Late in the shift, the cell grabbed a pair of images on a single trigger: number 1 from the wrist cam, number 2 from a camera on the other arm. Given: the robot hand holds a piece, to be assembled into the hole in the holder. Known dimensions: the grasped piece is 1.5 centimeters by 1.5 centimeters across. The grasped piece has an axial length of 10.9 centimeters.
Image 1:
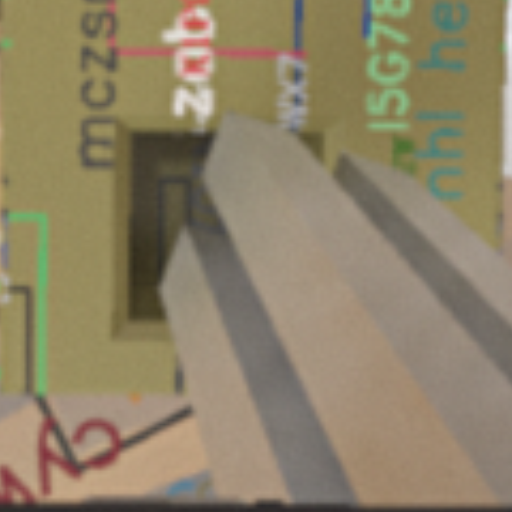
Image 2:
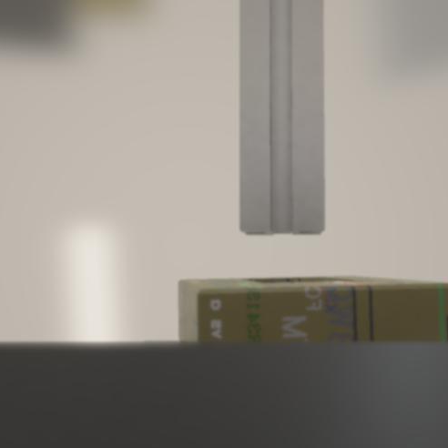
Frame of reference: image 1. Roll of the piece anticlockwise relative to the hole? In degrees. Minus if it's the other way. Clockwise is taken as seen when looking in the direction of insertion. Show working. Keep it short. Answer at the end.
Across its tip, its midline runs from (250, 321) to (317, 141)
Matched to the hole, that would run from (282, 326) to (286, 136)
So it's rolled about 19° clockwise
Answer: -19

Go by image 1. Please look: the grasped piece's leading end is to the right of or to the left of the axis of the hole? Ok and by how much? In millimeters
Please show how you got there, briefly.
Tip at (284, 231), hole at (227, 229)
Gap along the axis ≈ 9.3 mm
Pushed straight in, it lands at (267, 210)
Its miss has a component of 39.8 px to the right
Scale that way ≈ 12.19 px/mm
Offset = 39.8 / 12.19 = 3.3 mm
Answer: 3.3 mm right

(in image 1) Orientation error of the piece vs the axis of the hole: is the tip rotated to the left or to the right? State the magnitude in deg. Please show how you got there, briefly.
Tip at (284, 231)
50 mm back along its center line: (395, 409)
If it were straight, that would be at (417, 406)
The difference has a component of 21.5 px to the left
At about 18.74 px/mm, that's 21.5 / 18.74 = 1.1 mm
Its back end leans asin(1.1 / 50) = 1° that way, so its tip points to the right
Answer: 1 degree right

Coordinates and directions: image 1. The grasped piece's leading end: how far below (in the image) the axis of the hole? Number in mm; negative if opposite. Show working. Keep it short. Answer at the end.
Tip at (284, 231), hole at (227, 229)
Gap along the axis ≈ 9.3 mm
Pushed straight in, it lands at (267, 210)
Its miss has a component of 19.5 px toward the top of the picture
Scale that way ≈ 12.03 px/mm
Offset = 19.5 / 12.03 = 1.6 mm
Answer: -1.6
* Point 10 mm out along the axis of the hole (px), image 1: (242, 253)
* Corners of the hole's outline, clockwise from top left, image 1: (131, 132), (328, 133), (324, 327), (128, 325)
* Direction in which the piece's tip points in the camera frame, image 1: [0.04, -0.08, 1.00]
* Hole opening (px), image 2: (296, 279)
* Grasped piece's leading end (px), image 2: (282, 232)
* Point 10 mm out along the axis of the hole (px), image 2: (295, 229)
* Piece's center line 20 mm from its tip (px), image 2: (281, 131)
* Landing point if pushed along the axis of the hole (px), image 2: (283, 280)

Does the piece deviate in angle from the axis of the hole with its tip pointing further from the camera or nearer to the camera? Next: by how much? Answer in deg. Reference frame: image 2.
1 degree nearer
